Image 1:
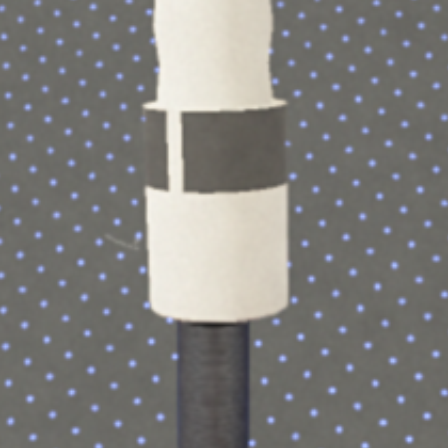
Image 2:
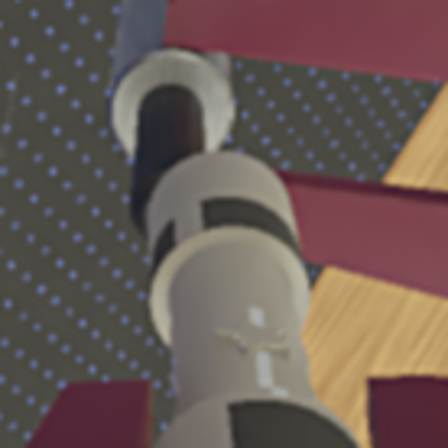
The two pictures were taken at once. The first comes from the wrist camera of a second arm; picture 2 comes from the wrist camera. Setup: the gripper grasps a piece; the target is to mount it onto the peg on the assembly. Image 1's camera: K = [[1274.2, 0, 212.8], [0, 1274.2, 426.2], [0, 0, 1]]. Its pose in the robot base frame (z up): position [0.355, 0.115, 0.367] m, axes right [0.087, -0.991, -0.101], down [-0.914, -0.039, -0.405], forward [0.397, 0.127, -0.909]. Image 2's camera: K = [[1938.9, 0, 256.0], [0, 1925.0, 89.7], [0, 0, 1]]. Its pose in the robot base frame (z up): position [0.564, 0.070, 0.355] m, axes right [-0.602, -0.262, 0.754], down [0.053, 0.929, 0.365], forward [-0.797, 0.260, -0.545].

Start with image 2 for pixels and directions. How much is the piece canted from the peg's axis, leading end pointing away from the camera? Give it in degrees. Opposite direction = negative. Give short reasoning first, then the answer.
If it were straight, the piece would be seen about 20° from end-on
It's seen about 22° from end-on
Its rear end leans 22 - 20 = 2° further from the camera, so its leading end points nearer to the camera
Answer: -2
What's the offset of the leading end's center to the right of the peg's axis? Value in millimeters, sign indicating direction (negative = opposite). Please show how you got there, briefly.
Leading end at (219, 216), peg at (168, 213)
Gap along the axis ≈ 0.9 mm
Pushed straight on, it lands at (219, 213)
Its miss has a component of 50.7 px to the right
Scale that way ≈ 10.27 px/mm
Offset = 50.7 / 10.27 = 4.9 mm
Answer: 4.9
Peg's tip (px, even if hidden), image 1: (213, 305)
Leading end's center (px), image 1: (219, 306)
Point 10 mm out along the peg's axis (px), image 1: (213, 210)
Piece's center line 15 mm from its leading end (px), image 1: (216, 156)
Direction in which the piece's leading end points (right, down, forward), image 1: [0.02, 0.95, 0.33]
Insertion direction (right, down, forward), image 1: [0.00, 0.96, 0.29]
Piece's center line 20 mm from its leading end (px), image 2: (230, 300)
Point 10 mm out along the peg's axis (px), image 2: (167, 250)
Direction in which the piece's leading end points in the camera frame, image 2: [-0.07, -0.30, 0.95]
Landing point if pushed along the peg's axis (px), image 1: (219, 315)
